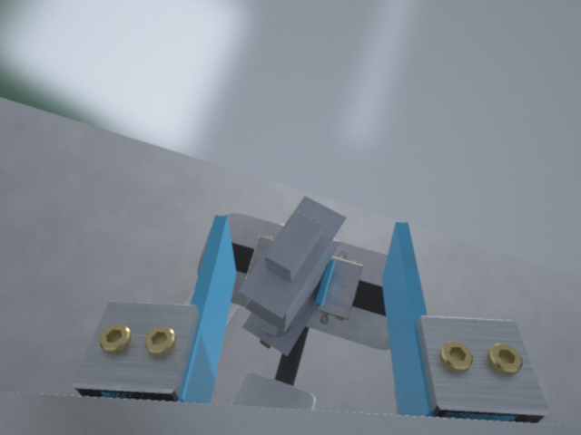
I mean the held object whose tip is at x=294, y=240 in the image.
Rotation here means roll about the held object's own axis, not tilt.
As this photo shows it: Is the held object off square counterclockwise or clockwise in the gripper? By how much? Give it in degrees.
14 degrees clockwise

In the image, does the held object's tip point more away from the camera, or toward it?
toward

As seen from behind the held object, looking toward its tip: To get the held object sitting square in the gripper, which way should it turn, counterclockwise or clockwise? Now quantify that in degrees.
14 degrees clockwise
